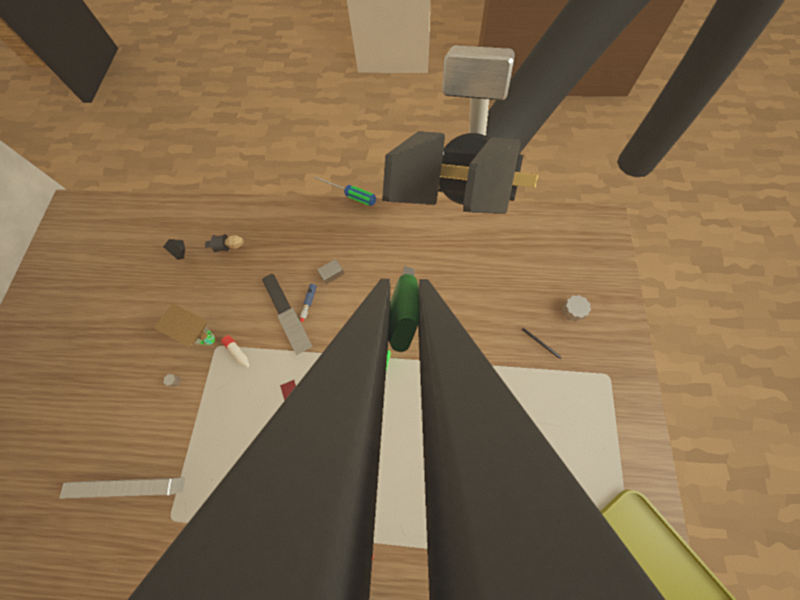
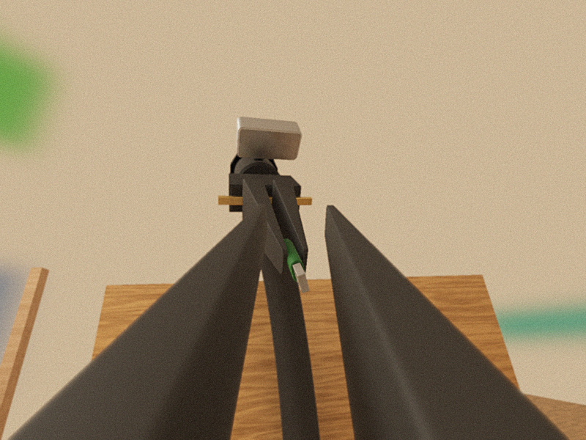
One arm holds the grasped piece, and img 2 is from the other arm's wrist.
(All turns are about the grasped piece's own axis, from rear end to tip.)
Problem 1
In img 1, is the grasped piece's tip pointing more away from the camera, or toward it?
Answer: Away

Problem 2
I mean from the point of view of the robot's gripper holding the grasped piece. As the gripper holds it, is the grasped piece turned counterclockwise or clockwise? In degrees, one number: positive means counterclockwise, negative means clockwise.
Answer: -18
